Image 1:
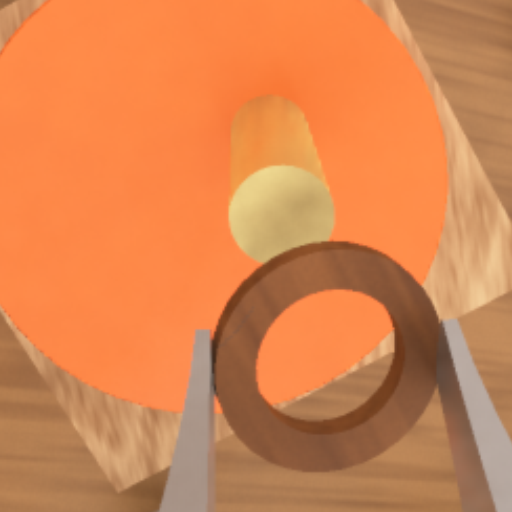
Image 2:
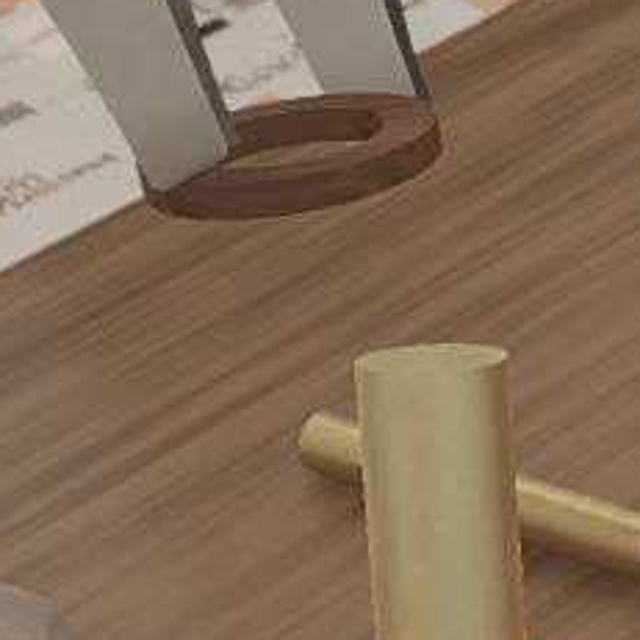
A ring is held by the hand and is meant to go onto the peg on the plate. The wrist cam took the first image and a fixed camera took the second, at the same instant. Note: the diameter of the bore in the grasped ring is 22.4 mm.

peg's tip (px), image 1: (282, 216)
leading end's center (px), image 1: (323, 351)
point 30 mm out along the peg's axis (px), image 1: (292, 283)
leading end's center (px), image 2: (295, 171)
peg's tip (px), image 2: (431, 358)
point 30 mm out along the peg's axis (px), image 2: (413, 101)
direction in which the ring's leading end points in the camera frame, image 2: [0.10, 0.89, 0.44]
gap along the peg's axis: 22.0 mm
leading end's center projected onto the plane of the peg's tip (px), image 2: (310, 357)
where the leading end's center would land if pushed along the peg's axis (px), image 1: (312, 294)
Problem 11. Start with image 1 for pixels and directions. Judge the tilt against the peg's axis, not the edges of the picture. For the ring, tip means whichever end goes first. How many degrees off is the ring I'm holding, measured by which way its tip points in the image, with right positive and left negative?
-12°
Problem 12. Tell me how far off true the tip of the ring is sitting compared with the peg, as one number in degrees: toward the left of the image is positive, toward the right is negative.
12°
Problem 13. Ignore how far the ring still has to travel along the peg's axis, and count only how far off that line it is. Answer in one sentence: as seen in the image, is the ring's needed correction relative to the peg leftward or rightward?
Its needed correction is leftward.
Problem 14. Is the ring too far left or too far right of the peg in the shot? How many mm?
Right, 2.8 mm
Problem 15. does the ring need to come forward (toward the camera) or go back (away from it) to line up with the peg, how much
forward, 14.5 mm
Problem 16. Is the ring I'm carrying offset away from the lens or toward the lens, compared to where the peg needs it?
It's offset away from the lens.
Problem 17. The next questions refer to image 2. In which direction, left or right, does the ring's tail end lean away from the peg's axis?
left
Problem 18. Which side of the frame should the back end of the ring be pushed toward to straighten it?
Right
